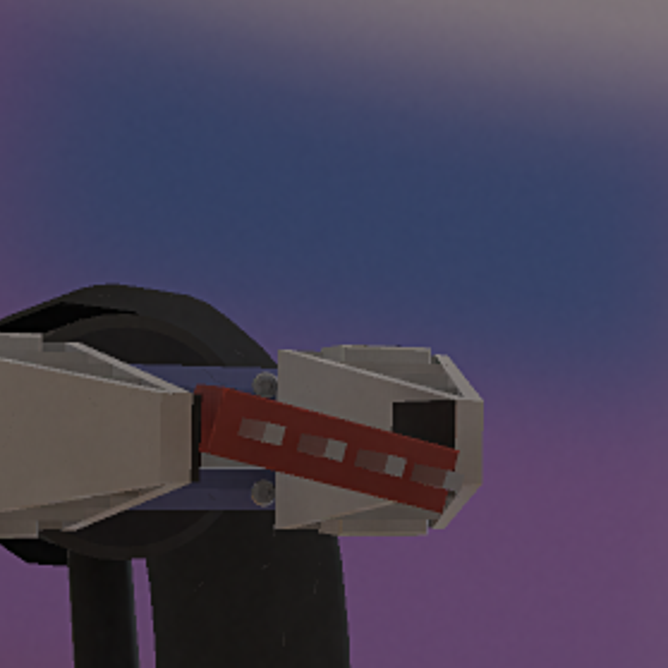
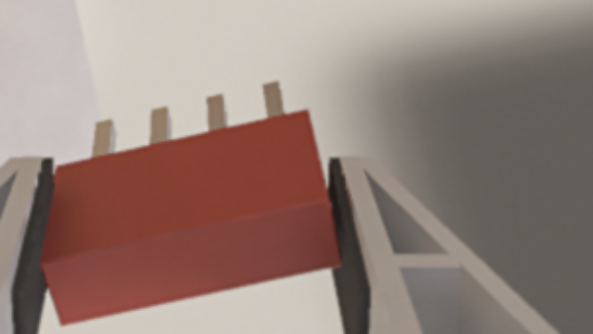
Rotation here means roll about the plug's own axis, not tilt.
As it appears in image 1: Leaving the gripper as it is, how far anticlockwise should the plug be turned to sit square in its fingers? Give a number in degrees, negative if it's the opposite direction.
+14

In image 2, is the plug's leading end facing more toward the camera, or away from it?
away

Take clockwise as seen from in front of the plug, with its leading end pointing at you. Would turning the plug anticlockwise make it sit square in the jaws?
yes

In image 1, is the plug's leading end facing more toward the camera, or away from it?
toward
